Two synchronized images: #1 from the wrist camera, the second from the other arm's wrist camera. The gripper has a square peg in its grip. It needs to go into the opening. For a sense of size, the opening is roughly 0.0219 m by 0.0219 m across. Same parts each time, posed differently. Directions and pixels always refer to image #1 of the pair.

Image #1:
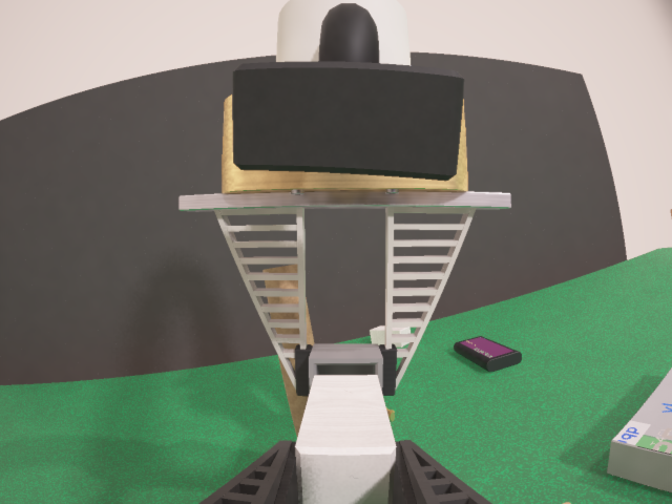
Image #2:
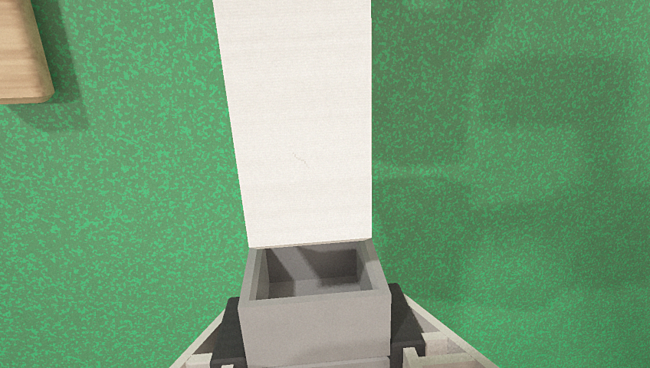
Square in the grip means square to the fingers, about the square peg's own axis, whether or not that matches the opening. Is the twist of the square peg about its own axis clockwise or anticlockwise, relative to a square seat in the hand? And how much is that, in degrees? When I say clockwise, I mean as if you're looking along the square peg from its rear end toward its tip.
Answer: 0.0°
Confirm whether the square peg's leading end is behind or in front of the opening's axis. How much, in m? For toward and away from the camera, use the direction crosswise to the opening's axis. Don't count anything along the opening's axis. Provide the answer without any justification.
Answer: 0.0000 m
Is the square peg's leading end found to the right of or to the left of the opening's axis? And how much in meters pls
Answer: 0.0000 m
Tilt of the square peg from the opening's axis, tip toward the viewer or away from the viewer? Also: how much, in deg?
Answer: 0.0°

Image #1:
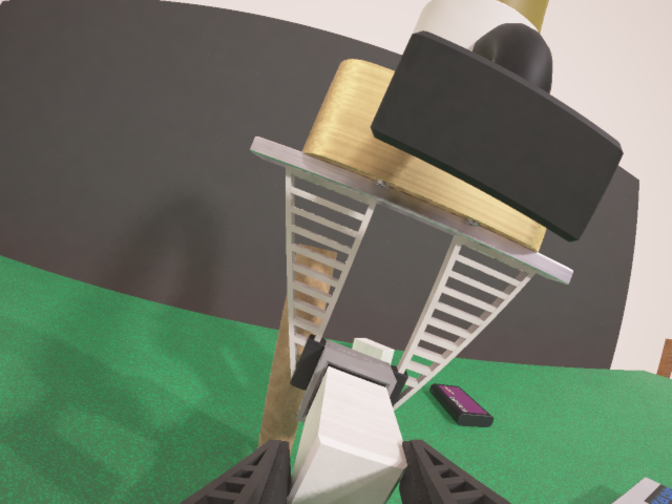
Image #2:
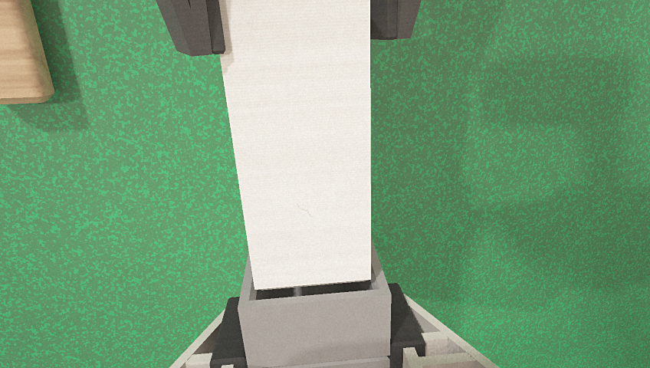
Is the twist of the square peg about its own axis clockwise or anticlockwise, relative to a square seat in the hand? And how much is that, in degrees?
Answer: Clockwise, 22.4°
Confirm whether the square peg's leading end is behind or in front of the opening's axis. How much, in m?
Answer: Behind, 0.0001 m
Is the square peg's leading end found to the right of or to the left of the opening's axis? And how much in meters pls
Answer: Right, 0.0001 m
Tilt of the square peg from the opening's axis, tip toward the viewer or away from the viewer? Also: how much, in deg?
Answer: 0.0°

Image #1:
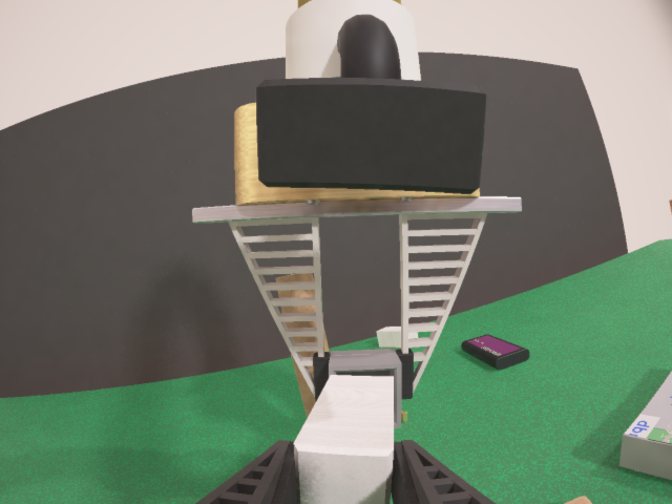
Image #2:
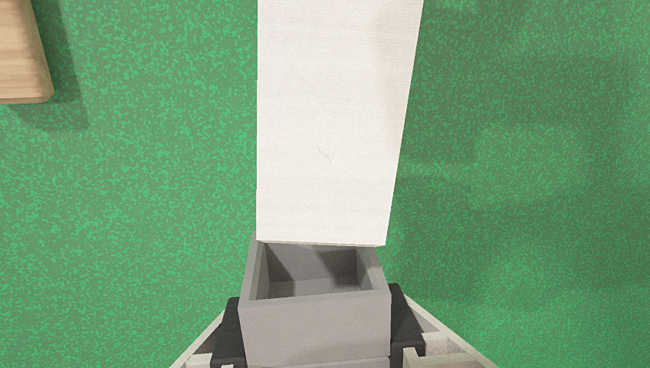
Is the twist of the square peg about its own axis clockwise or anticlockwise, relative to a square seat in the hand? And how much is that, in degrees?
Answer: 0.0°
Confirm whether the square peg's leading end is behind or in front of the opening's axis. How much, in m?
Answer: In front, 0.0031 m
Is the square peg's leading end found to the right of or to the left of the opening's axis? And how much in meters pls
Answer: Left, 0.0016 m
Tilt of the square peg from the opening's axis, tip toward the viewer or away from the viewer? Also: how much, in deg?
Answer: Away, 1.1°

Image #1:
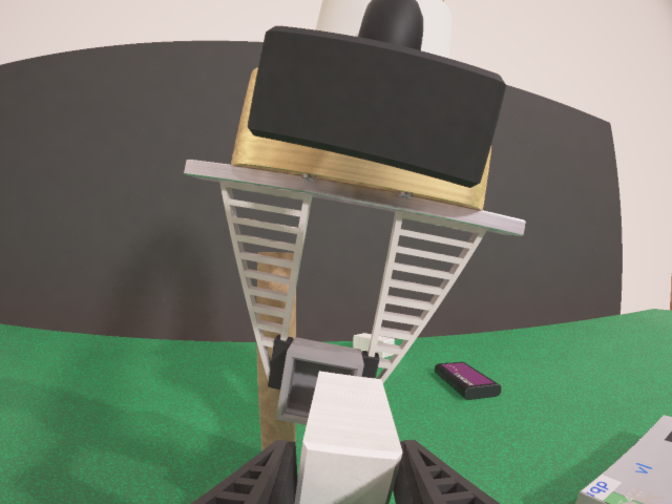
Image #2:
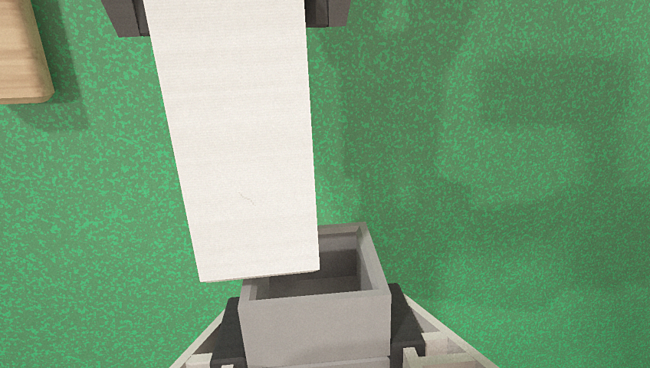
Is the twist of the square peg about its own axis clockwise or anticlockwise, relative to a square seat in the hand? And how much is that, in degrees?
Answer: Clockwise, 8.5°
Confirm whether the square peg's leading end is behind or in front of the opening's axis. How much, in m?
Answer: Behind, 0.0015 m
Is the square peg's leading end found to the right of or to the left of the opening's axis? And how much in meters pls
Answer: Right, 0.0098 m
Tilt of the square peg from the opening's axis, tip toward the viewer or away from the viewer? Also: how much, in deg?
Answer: Toward, 0.5°
